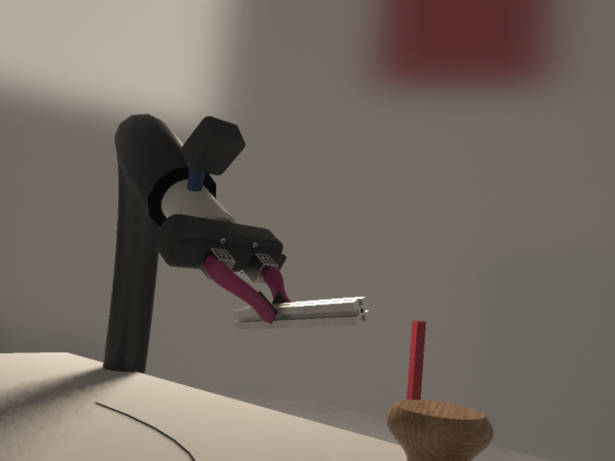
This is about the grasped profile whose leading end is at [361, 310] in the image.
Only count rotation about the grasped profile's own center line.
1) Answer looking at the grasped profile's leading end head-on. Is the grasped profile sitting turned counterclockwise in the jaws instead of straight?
yes
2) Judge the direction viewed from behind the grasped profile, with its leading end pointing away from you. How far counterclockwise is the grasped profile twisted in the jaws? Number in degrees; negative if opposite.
-15
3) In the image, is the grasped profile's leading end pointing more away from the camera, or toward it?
toward
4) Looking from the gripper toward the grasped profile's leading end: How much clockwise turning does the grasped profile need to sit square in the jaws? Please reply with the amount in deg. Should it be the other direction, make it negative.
-15
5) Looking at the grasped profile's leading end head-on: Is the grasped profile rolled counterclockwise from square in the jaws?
yes
